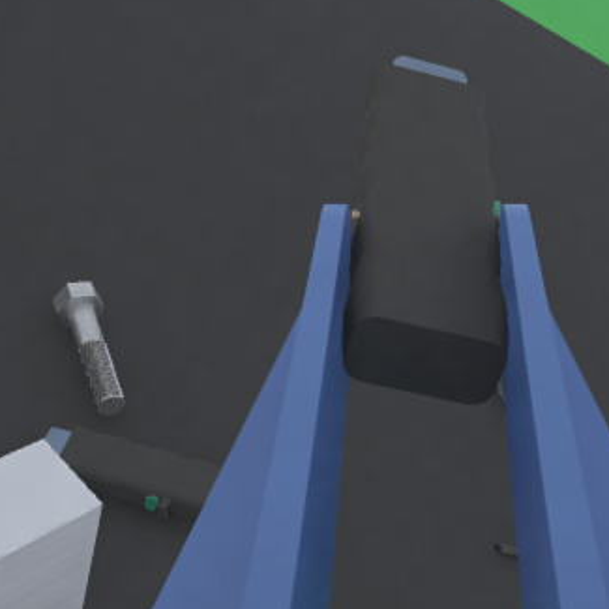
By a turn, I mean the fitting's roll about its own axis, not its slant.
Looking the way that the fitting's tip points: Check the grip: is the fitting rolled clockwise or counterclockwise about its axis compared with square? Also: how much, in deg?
16° clockwise
